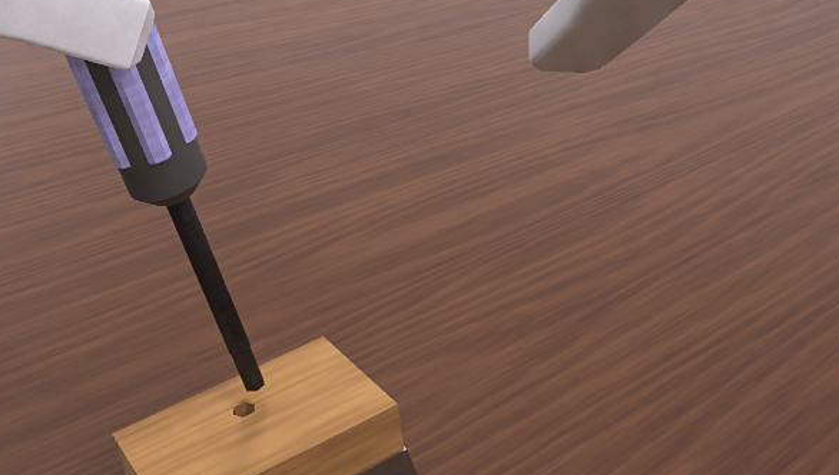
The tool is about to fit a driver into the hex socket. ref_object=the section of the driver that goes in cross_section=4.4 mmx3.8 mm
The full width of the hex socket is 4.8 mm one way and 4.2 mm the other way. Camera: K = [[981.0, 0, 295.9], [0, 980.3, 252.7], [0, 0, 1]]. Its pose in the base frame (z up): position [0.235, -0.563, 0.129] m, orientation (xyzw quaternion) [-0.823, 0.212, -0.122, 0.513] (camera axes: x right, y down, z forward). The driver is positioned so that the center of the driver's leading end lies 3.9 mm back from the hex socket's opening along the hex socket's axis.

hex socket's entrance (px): (243, 408)
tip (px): (255, 385)
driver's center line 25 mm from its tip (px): (214, 287)
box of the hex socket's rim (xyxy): [232, 400, 254, 415]
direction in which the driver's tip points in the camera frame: [0.28, 0.79, 0.54]
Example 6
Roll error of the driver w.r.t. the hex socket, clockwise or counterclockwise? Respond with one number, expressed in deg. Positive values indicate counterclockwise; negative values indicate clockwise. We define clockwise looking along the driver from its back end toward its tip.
10.7
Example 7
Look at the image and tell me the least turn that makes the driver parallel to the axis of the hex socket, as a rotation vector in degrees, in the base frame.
[1, 8, 0]
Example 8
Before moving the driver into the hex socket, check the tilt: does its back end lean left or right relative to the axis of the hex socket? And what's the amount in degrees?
7.6° left
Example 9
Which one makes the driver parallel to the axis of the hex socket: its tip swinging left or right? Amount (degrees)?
7.6° left
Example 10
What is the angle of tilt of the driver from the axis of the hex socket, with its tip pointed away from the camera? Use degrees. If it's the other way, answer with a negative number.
1.9
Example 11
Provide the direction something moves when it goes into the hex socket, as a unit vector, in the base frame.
[0.16, 0.00, -0.99]
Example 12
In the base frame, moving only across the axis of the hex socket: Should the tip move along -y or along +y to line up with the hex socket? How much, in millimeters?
0 mm
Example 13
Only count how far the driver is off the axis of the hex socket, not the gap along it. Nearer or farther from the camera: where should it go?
nearer
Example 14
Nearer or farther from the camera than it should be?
farther
